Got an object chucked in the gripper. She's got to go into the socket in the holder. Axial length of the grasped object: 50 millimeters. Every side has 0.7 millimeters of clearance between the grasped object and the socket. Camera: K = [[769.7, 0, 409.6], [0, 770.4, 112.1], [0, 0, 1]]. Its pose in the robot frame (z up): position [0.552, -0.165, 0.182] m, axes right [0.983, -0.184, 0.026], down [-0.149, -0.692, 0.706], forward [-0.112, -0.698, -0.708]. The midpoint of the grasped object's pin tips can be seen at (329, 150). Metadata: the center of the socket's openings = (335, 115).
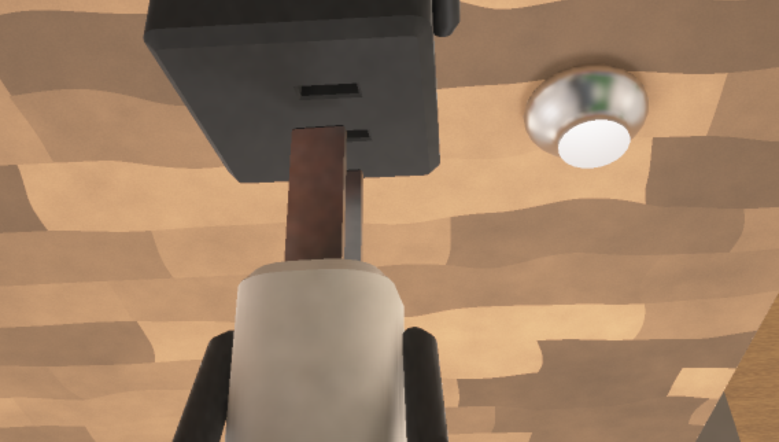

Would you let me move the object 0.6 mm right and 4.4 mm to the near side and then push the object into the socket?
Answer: Not yet. That move goes the wrong way. Roll the object 2 deg clockwise, as seen from its rear end. Shift the object 0.6 mm right and 4.4 mm to the far side. Then slide it straight in.
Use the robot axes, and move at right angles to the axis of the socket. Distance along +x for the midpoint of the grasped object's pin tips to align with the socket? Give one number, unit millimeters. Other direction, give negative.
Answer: -0.6
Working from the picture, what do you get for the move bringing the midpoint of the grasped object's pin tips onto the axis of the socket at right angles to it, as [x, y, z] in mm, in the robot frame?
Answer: [-0.6, -4.3, -1.3]
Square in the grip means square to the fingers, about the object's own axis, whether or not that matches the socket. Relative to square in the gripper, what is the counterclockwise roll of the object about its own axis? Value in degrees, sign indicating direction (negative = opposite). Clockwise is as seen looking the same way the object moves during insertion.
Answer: 7
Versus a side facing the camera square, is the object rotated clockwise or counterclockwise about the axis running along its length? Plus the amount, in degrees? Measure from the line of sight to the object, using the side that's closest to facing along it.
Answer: 12 deg counterclockwise
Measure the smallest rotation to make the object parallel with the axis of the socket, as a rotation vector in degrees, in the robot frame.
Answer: [0, 0, 0]
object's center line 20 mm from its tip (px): (325, 309)
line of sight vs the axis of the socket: 61 deg
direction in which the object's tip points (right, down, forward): [-0.02, -0.88, 0.48]
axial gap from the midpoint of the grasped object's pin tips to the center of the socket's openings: 7.5 mm
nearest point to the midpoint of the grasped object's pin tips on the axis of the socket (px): (334, 165)
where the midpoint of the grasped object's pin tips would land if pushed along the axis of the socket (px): (331, 99)
